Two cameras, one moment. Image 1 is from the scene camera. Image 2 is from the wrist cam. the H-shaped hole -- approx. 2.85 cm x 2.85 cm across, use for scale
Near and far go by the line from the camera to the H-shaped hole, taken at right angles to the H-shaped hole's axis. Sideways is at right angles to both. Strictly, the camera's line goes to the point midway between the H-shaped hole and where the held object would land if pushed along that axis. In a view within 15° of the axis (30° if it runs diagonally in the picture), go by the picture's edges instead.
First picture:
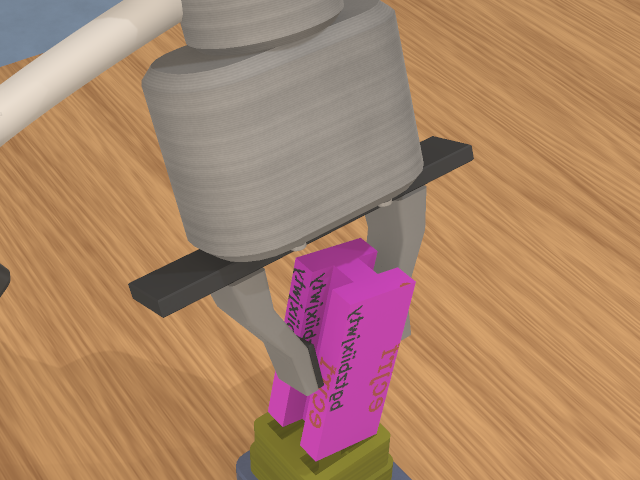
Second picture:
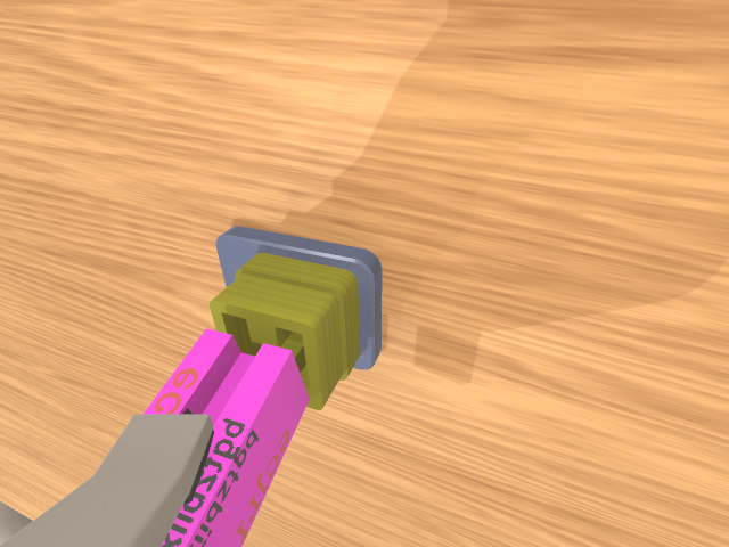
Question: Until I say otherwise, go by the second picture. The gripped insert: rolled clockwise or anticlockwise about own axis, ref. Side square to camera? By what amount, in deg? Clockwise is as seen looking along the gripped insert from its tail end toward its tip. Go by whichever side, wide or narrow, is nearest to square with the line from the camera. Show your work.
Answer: Across its tip, its midline runs from [221, 355] to [301, 377]
Square to the camera, that would run from [219, 343] to [300, 387]
So it's rolled about 30° anticlockwise
Answer: anticlockwise, 30 degrees
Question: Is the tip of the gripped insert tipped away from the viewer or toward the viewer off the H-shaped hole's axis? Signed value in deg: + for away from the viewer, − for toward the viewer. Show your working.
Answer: If it were straight, the gripped insert would be seen about 58° from end-on
It's seen about 67° from end-on
Its tail end leans 67 - 58 = 9° away from the viewer, so its tip points toward the viewer
Answer: -9
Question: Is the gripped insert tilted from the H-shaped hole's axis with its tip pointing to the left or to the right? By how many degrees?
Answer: left, 9 degrees
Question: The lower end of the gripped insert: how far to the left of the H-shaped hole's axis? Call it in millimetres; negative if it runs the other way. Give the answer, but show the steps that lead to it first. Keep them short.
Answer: Tip at [260, 365], H-shaped hole at [267, 357]
Gap along the axis ≈ 3.8 mm
Pushed straight in, it lands at [267, 357]
Its miss has a component of 0.1 px to the left
Scale that way ≈ 3.15 px/mm
Offset = 0.1 / 3.15 = 0.0 mm
Answer: 0.0
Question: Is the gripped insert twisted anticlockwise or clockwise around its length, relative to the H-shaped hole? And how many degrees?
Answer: clockwise, 1 degree
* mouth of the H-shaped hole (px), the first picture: [321, 429]
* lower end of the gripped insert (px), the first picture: [322, 422]
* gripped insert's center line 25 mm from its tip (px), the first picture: [333, 369]
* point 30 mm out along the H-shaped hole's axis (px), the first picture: [323, 375]
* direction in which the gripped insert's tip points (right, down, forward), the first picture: [-0.16, 0.83, 0.53]
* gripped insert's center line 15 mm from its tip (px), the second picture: [234, 409]
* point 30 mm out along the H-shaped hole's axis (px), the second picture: [203, 435]
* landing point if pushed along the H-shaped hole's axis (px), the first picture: [322, 429]
